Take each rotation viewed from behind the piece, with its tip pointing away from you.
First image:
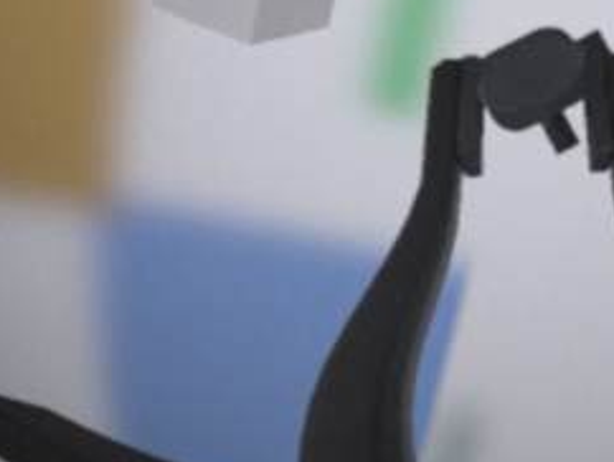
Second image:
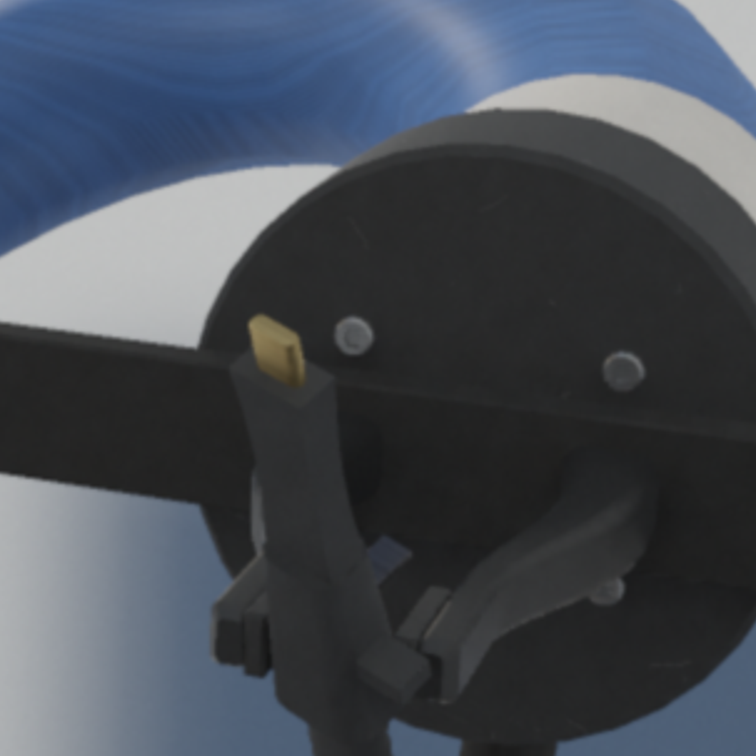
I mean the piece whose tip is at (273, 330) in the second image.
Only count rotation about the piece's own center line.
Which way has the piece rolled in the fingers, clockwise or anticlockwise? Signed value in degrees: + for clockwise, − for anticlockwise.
-25

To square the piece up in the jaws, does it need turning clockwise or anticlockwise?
clockwise
